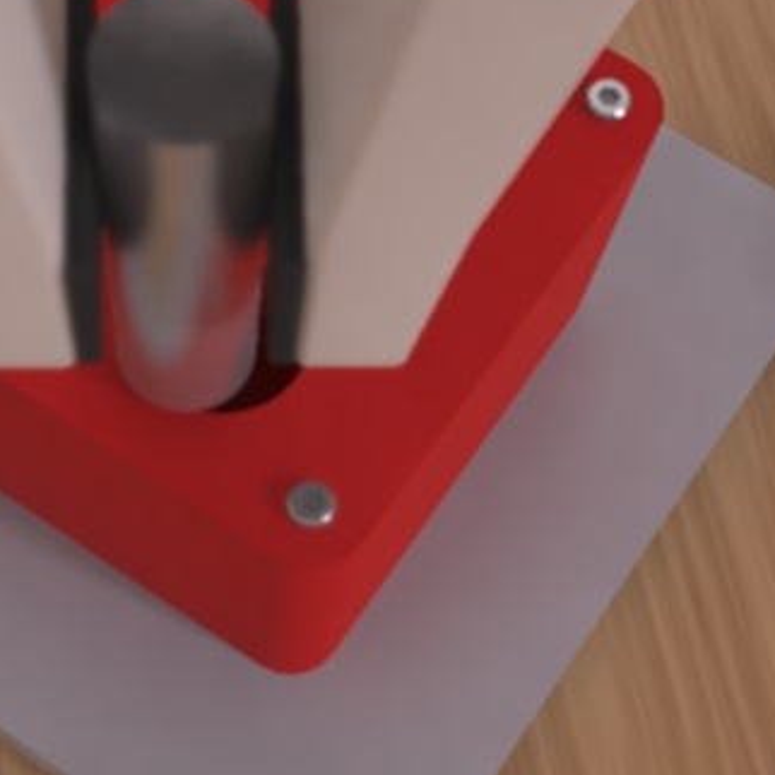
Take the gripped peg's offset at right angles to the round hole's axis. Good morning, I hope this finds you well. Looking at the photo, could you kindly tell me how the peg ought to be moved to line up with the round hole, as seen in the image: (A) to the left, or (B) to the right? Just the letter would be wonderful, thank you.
B
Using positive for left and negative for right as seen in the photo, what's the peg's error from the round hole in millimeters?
+3 mm
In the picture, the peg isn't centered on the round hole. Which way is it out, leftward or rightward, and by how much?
Leftward, 3 mm
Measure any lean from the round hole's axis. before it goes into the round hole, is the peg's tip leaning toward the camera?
no
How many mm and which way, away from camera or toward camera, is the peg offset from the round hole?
2 mm toward the camera.
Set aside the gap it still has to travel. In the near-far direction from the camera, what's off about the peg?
It's too near the camera.
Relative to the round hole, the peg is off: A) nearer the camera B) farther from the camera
A
